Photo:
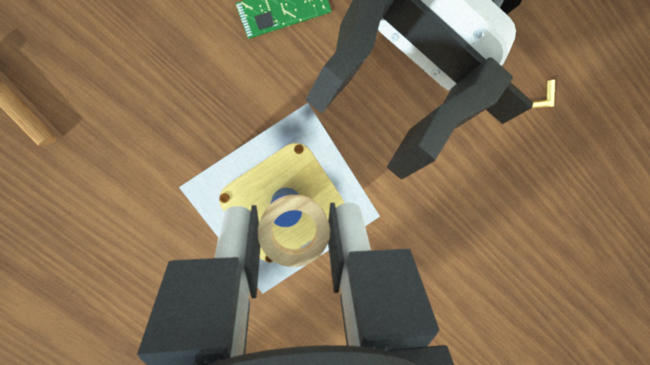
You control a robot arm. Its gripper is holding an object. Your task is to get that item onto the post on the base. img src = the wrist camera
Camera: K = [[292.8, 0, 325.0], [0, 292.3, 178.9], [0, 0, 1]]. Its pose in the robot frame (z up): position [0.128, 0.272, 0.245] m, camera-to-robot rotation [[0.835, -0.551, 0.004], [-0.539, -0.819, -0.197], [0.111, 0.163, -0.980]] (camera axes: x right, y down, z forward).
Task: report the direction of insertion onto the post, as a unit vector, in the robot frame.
[0.00, 0.00, -1.00]

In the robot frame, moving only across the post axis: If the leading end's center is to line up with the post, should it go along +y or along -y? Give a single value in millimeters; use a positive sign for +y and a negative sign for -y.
3.5

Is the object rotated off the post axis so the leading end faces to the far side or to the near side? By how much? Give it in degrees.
far side, 3°

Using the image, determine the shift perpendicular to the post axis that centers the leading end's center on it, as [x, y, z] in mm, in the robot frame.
[-3.1, 3.5, 0.0]

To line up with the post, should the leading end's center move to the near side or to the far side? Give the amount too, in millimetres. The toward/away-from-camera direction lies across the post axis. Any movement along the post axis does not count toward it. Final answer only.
near side, 1.0 mm

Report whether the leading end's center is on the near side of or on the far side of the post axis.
far side

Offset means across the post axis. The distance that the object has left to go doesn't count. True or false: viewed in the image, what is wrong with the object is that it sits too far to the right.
True

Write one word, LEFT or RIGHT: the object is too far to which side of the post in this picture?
RIGHT

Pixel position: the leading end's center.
x=294, y=228

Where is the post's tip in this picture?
x=285, y=211

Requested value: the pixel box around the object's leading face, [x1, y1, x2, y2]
[259, 194, 328, 260]

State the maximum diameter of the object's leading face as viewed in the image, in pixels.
68 px

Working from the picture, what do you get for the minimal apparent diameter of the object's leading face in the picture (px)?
66 px

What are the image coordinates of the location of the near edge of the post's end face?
x=285, y=195

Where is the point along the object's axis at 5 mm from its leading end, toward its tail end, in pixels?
x=294, y=231

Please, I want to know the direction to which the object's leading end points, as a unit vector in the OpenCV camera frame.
[-0.09, -0.11, 0.99]

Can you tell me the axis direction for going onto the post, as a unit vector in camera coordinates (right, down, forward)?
[-0.11, -0.16, 0.98]

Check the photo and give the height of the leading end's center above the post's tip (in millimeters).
24.5 mm

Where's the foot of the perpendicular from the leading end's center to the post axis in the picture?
x=284, y=225

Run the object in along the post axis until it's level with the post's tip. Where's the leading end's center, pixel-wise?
x=294, y=213
